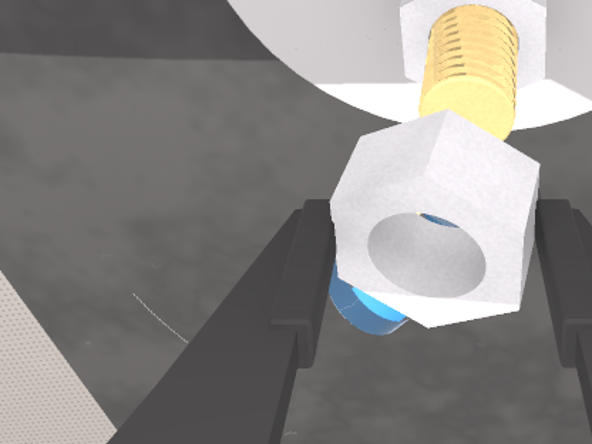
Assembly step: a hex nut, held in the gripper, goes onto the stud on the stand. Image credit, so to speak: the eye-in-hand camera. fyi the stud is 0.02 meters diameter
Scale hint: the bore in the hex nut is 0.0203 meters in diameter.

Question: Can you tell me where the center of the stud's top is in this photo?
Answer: [466, 117]
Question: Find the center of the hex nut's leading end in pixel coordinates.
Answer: [449, 187]
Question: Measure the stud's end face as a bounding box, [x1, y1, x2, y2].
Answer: [421, 81, 511, 152]
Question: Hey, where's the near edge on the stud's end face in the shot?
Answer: [470, 81]
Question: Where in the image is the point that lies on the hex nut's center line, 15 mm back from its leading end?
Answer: [429, 248]
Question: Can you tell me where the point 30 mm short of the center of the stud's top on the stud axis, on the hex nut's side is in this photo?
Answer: [456, 223]
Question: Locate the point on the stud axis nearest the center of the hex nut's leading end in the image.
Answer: [459, 193]
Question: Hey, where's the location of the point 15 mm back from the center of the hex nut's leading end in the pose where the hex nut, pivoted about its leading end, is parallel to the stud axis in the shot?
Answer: [442, 247]
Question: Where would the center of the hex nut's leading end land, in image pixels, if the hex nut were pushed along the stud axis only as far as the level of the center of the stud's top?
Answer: [457, 112]
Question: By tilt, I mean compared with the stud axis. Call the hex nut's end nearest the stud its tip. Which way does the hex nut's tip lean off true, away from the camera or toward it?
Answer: Toward
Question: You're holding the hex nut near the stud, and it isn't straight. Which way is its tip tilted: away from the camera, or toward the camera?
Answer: toward
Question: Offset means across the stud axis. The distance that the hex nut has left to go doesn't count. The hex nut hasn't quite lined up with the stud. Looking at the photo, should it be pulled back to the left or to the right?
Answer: It should be pulled back to the right.
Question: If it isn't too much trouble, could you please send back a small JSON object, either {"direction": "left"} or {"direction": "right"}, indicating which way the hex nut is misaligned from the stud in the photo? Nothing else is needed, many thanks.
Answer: {"direction": "left"}
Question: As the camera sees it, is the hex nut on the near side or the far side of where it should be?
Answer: the near side
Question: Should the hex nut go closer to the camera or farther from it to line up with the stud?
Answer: Farther
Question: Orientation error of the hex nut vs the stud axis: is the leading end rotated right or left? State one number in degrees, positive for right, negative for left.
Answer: 9
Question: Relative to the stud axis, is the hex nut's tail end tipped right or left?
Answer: Left
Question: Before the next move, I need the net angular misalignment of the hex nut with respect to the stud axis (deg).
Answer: 9°
